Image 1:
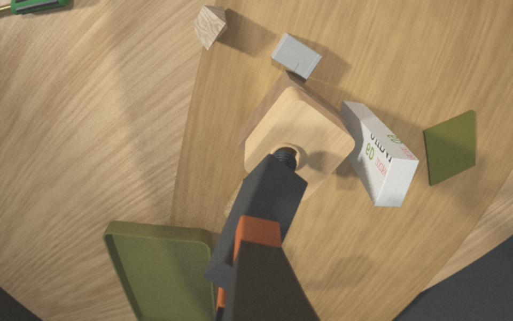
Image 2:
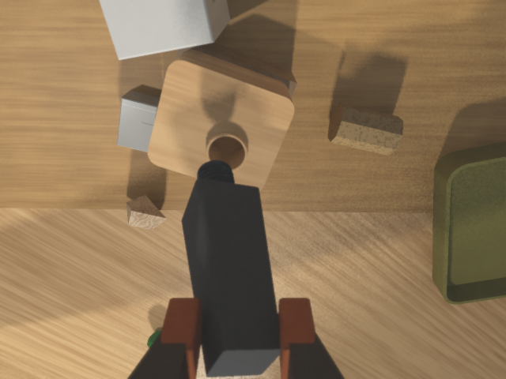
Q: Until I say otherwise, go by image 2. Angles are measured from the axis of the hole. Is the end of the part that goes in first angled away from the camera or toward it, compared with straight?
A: toward
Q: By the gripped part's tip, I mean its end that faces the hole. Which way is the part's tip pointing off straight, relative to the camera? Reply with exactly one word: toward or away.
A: toward
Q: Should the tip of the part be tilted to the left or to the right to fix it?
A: The tip should be tilted to the right.
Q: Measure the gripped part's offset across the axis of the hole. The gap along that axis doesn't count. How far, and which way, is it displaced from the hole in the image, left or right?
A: 4 mm left
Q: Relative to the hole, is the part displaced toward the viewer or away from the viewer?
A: Away from the viewer
